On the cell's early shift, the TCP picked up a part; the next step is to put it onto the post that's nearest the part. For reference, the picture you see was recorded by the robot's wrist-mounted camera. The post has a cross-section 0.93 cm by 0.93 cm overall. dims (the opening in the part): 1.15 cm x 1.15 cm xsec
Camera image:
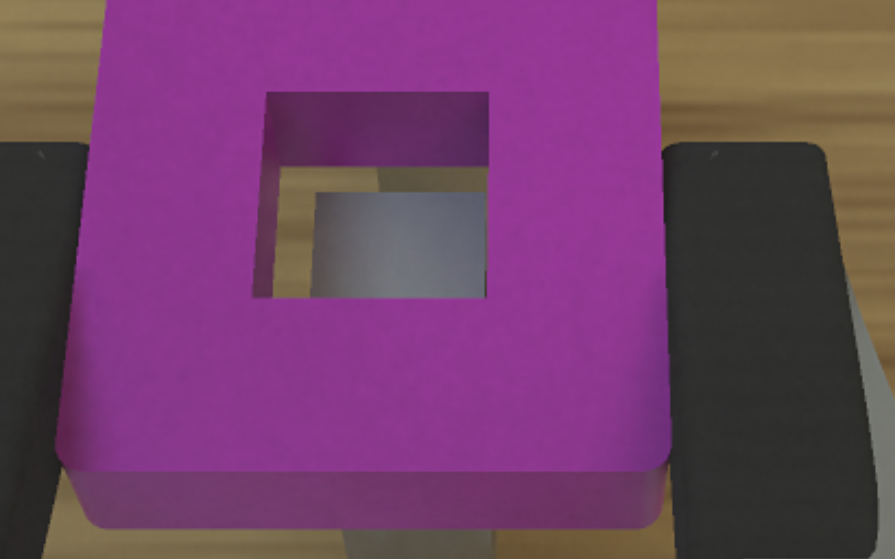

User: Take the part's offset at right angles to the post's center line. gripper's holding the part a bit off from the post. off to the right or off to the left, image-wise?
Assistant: to the left

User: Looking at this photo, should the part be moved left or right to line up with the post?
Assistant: It should be moved right.

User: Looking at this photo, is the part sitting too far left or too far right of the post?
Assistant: It's sitting too far left.
